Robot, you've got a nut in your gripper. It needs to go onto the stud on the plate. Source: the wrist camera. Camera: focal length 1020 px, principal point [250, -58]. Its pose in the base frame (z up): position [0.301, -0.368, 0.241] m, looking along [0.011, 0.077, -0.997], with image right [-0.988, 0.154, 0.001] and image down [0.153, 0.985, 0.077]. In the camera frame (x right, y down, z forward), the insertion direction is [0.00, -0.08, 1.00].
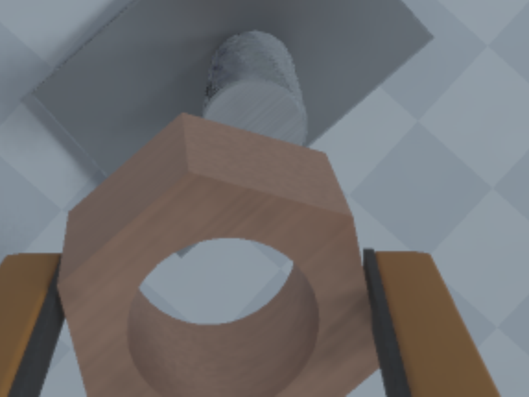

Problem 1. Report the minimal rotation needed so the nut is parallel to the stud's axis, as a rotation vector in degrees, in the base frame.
[8, 5, 0]

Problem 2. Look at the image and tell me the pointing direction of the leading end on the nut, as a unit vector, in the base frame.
[0.08, -0.15, -0.99]

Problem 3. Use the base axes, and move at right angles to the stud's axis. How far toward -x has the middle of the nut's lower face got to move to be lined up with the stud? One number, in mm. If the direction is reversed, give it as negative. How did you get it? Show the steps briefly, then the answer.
Move to the right ≈ 5.3 mm, along [-0.99, 0.15, 0.00]
Move toward the bottom of the picture ≈ 0.3 mm, along [0.15, 0.99, 0.00]
x: 5.3 × -0.99 + 0.3 × 0.15 = -5.2 mm
So: 5.2

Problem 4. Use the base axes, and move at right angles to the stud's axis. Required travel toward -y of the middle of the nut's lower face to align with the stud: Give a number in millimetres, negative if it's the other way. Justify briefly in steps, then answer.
Move to the right ≈ 5.3 mm, along [-0.99, 0.15, 0.00]
Move toward the bottom of the picture ≈ 0.3 mm, along [0.15, 0.99, 0.00]
y: 5.3 × 0.15 + 0.3 × 0.99 = 1.1 mm
So: -1.1

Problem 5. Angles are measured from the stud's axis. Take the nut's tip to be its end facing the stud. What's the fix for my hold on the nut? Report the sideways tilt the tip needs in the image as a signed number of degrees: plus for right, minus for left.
6°

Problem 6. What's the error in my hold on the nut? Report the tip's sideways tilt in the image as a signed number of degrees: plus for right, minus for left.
-6°

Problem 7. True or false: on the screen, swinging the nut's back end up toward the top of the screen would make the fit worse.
False

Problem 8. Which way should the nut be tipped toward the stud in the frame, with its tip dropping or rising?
dropping

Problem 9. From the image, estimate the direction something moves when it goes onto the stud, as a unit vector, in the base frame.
[0.00, 0.00, -1.00]

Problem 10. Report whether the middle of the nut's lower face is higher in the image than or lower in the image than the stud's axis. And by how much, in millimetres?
Higher, 0.3 mm
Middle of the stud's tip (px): [253, 131]
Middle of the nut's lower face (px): [213, 248]
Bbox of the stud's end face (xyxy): [203, 82, 303, 181]
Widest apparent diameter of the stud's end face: 101 px
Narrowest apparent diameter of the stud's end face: 99 px
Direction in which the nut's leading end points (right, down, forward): [-0.10, -0.21, 0.97]
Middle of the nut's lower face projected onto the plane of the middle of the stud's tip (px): [224, 130]
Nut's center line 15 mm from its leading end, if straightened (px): [208, 300]
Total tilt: 10°
